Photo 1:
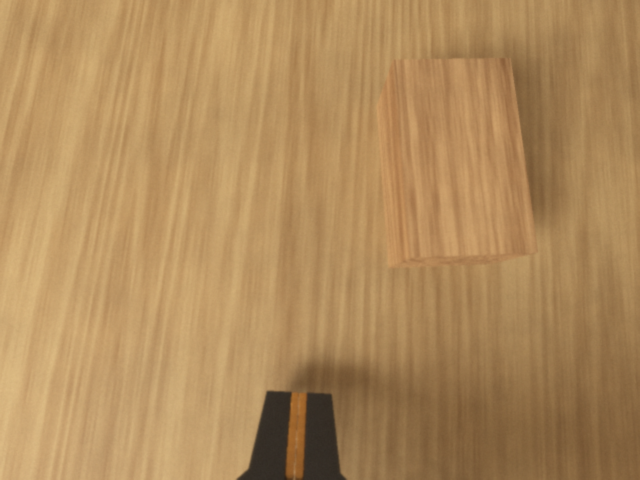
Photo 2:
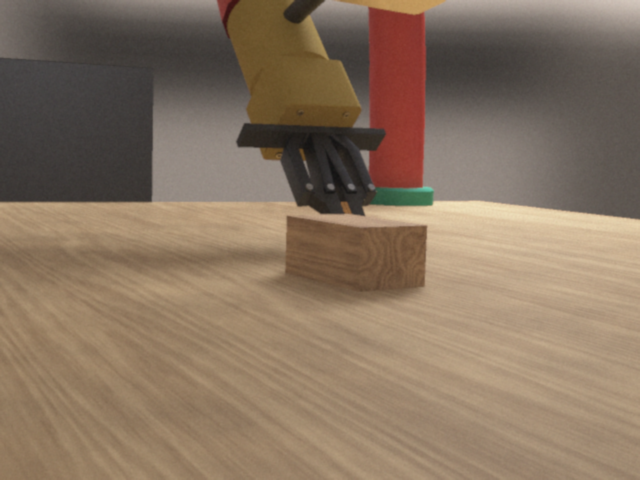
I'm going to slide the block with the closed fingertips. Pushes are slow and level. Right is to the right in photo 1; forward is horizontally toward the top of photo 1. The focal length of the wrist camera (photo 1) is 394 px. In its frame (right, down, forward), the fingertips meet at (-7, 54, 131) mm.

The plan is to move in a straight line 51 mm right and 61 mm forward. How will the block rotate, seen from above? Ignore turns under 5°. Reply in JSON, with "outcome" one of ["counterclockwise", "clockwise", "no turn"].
{"outcome": "counterclockwise"}
